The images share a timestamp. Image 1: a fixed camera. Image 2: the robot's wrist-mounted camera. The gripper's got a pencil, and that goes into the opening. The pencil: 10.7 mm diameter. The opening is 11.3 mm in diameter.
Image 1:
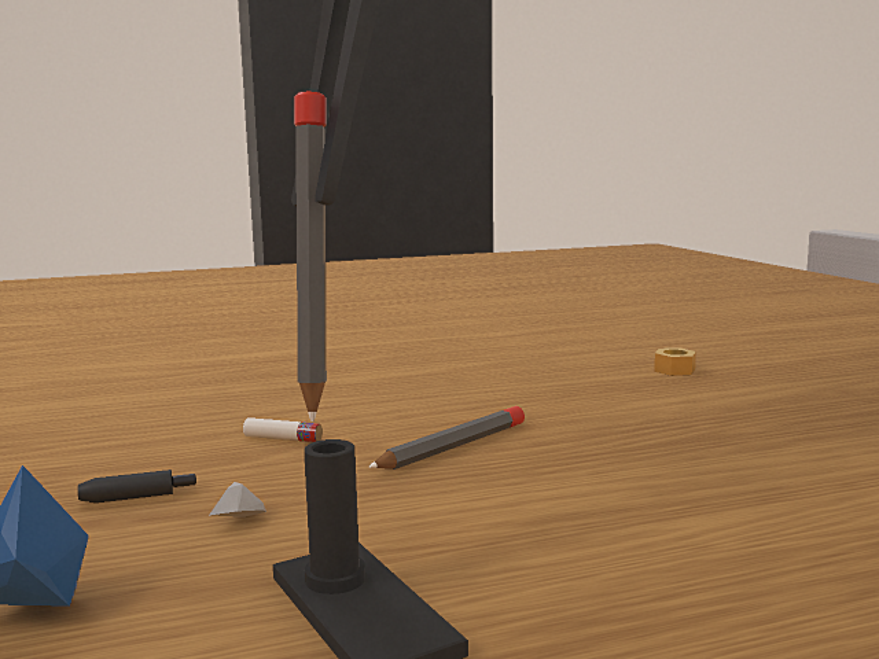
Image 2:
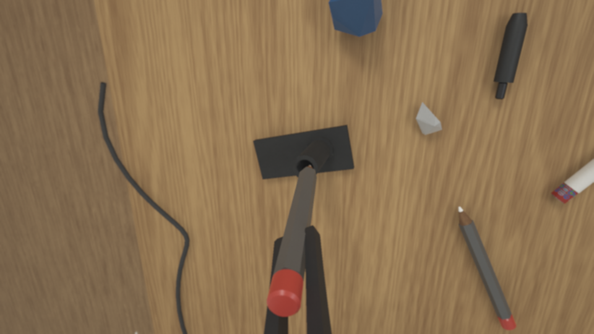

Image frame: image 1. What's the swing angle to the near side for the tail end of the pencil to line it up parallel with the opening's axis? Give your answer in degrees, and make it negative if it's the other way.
10

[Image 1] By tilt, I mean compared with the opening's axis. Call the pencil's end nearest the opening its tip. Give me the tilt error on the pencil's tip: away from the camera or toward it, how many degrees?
Toward the camera, 10°

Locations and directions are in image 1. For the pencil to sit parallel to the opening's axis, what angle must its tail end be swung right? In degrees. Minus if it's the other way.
-2

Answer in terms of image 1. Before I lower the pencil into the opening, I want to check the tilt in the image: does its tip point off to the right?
No

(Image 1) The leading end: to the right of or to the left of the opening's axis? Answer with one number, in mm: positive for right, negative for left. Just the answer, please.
-5.4

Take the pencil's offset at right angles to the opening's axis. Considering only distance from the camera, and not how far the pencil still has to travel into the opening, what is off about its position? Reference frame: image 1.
It is too far from the camera

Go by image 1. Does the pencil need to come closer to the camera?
Yes.
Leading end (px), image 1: [312, 421]
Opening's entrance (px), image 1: [329, 447]
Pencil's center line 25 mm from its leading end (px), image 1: [312, 349]
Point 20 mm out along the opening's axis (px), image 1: [326, 391]
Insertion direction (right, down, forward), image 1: [0.02, 0.98, 0.21]
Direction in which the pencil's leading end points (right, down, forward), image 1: [0.00, 1.00, 0.02]
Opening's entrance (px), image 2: [304, 168]
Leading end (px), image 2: [309, 166]
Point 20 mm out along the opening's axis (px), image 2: [296, 178]
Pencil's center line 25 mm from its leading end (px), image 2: [306, 182]
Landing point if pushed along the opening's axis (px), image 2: [312, 162]
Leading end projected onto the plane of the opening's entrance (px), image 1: [313, 443]

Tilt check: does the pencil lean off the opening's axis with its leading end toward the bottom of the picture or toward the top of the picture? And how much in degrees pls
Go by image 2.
Up, 4 degrees
